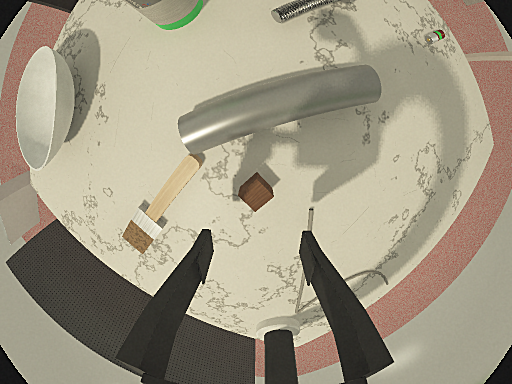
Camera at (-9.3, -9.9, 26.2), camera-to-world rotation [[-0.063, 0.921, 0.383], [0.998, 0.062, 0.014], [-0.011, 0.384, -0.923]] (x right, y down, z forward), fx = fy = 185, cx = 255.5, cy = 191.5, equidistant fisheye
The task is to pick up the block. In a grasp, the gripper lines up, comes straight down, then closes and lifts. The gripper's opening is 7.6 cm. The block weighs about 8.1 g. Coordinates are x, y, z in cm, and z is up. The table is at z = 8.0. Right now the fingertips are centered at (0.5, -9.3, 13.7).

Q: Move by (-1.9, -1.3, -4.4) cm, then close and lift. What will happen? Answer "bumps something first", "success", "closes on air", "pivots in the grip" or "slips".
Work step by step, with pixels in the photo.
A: Open fingertips: (209, 198) and (283, 199)
Their height above the table: 1.3 cm
Way in: clear.
The fingers overlap it by 1.0 cm from their tips.
Width at the pads: 3.3 cm
Once gripped, the pads press on it head-on.
Weight: about 8.1 g
Center of mass: (256, 191), 0.5 cm horizontally from the middle of where it's gripped
The pads can hold that.
Answer: success
